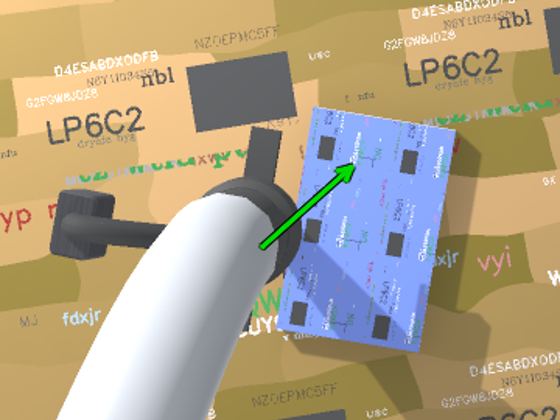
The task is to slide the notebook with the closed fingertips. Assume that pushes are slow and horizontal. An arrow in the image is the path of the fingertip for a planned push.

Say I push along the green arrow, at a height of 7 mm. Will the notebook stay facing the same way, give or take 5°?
No.
